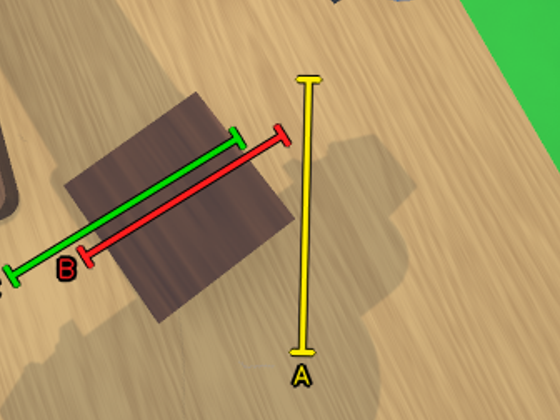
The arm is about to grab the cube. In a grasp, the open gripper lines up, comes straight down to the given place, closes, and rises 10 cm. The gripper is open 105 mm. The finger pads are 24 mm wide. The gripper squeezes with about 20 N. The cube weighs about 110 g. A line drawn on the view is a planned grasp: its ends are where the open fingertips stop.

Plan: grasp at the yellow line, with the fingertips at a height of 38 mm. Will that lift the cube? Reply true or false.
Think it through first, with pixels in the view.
Open fingertips: [302, 352] and [308, 79]
Way in: clear.
The fingers overlap it by 20 mm from their tips.
They only catch its edge, so the first finger pushes it aside.
Answer: false
